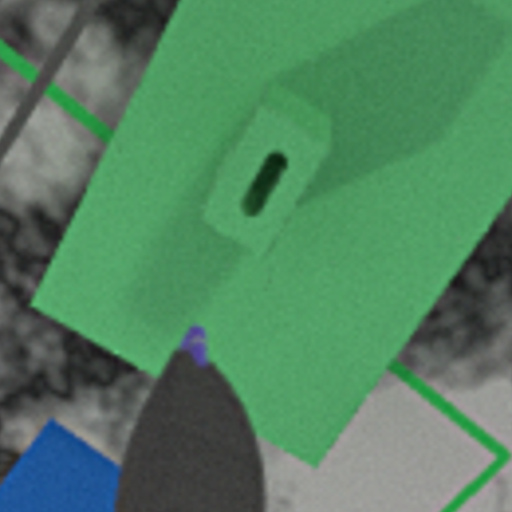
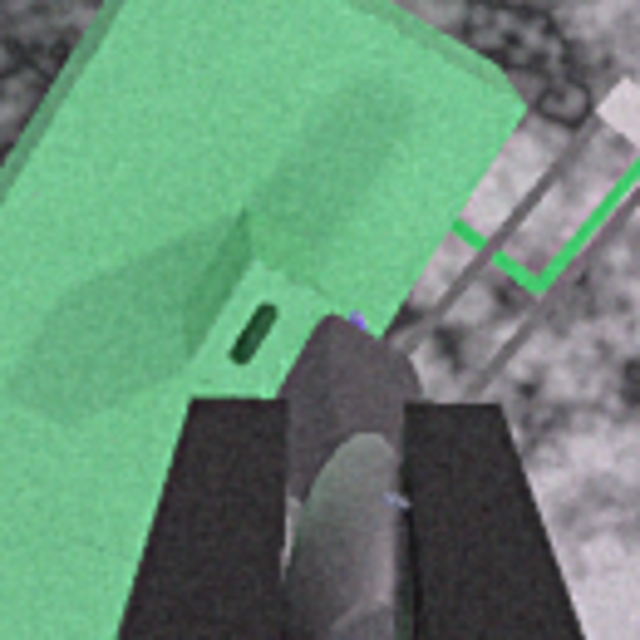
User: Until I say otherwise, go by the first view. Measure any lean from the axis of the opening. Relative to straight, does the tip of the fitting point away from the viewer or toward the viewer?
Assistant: toward

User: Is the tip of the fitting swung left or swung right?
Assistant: It's swung left.

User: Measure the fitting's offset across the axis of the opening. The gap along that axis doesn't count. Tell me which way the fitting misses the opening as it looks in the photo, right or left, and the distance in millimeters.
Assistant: Left, 4.2 millimeters

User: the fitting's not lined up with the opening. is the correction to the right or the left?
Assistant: to the right

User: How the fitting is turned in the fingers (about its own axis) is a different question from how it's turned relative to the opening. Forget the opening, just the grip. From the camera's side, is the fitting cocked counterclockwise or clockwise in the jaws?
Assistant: clockwise

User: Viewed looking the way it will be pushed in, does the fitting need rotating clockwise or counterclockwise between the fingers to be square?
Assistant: counterclockwise

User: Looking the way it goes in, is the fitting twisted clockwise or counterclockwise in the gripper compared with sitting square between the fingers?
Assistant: It's twisted clockwise in the gripper.

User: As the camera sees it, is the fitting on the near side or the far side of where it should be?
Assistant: the far side

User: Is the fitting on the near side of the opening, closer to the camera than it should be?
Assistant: No
